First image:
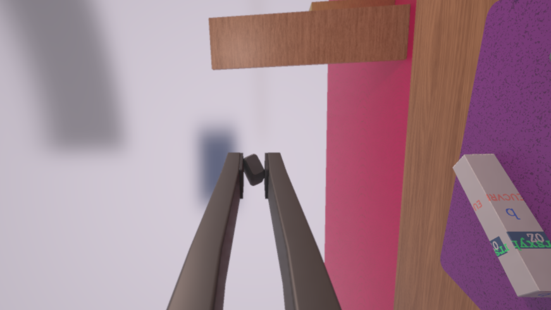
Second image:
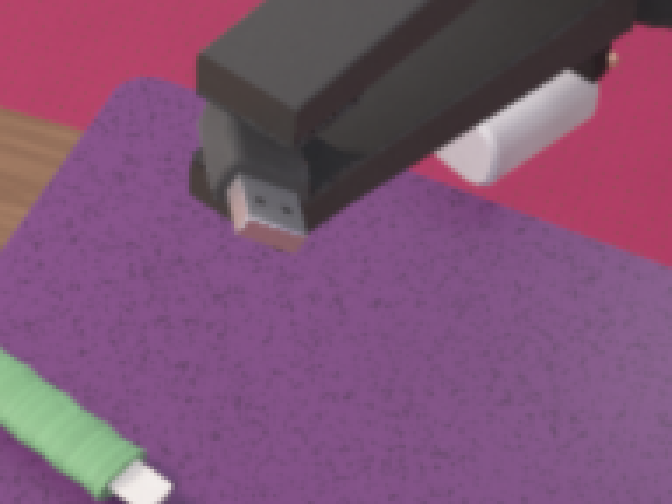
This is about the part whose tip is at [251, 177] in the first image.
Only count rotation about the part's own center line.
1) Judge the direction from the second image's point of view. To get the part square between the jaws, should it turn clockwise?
No
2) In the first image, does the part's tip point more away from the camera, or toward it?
Away
